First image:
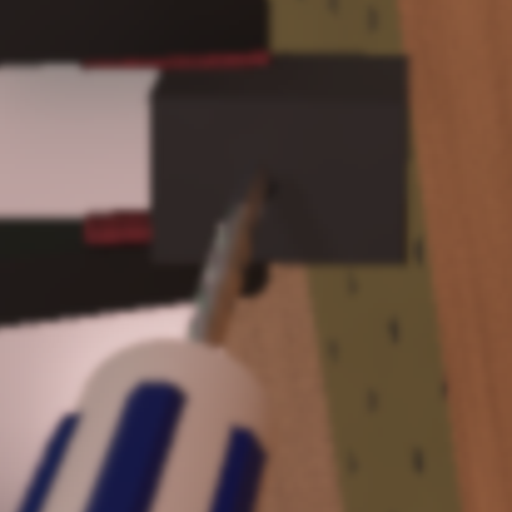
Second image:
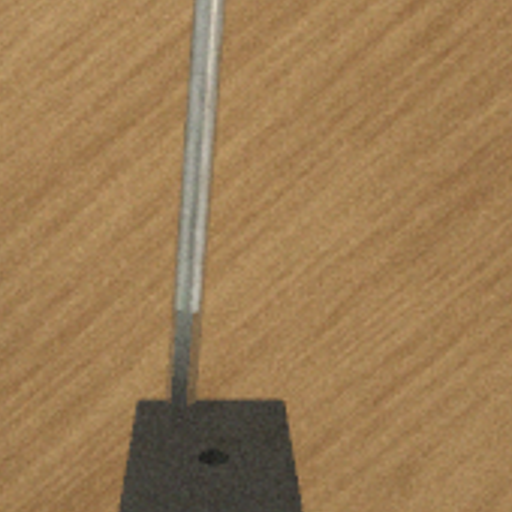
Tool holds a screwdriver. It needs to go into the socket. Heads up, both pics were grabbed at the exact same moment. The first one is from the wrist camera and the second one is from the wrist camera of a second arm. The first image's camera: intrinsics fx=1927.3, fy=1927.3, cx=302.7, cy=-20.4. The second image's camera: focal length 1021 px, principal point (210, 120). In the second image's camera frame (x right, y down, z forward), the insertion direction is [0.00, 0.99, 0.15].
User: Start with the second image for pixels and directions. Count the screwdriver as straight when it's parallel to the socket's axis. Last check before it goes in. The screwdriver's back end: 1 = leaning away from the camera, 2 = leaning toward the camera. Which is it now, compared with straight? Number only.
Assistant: 2

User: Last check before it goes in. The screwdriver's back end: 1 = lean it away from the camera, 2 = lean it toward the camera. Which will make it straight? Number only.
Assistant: 1

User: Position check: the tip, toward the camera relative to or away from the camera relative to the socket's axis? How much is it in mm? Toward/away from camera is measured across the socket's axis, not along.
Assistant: 0.3 mm away

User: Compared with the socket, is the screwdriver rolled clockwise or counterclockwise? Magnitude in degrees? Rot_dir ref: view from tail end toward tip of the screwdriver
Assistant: Hard to tell from this view: somewhere between 14° counterclockwise and 50° counterclockwise. A closer look or another angle would help.

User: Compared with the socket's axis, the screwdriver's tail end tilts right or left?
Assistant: right

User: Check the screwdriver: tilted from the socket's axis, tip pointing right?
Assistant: no
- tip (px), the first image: (256, 174)
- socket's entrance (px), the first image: (259, 186)
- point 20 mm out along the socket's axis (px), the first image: (242, 266)
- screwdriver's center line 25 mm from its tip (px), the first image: (216, 301)
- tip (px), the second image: (180, 401)
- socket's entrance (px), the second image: (213, 457)
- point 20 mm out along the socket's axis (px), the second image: (213, 262)
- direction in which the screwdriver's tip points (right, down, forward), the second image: [-0.07, 0.98, 0.21]
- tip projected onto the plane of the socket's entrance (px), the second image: (181, 456)
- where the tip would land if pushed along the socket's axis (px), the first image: (261, 153)
